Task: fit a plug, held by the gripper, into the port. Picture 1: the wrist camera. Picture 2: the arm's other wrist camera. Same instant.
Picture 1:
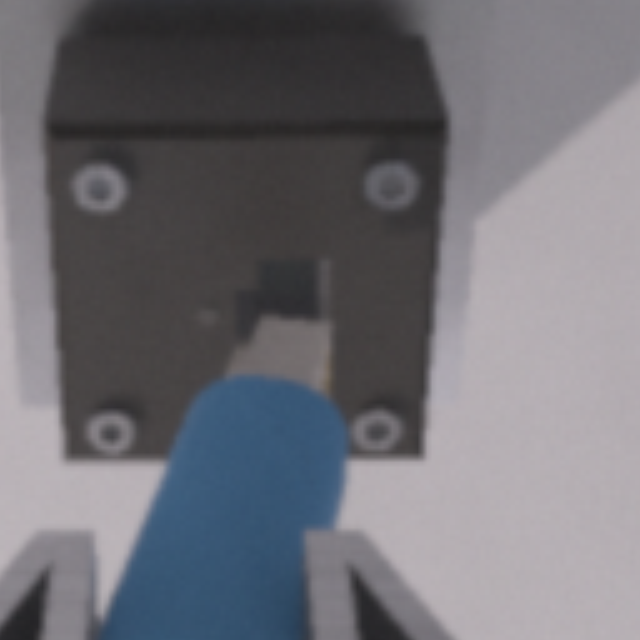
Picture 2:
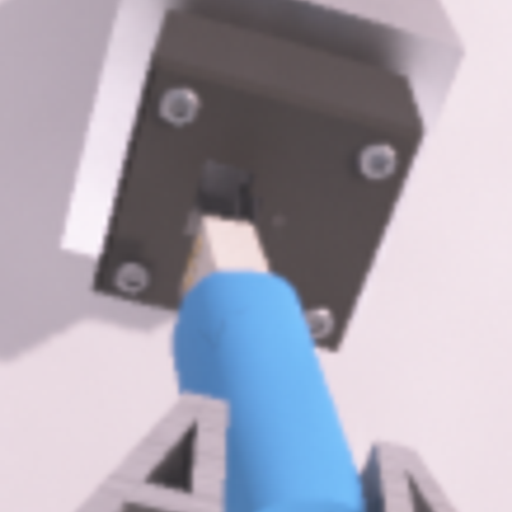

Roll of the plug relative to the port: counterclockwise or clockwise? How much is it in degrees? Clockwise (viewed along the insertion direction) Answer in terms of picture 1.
0°
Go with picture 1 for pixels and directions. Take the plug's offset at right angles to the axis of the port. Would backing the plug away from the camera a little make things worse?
No
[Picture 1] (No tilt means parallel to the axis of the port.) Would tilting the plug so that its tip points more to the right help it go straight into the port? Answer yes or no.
no
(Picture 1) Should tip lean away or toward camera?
toward
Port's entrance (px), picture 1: (292, 313)
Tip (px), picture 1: (294, 373)
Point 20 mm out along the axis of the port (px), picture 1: (301, 417)
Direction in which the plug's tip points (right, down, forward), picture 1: [0.20, -0.56, 0.80]
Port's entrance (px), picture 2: (219, 204)
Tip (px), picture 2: (215, 256)
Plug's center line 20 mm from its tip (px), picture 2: (240, 349)
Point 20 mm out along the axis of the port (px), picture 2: (212, 273)
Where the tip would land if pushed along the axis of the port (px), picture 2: (220, 210)
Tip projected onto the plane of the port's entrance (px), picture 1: (288, 305)
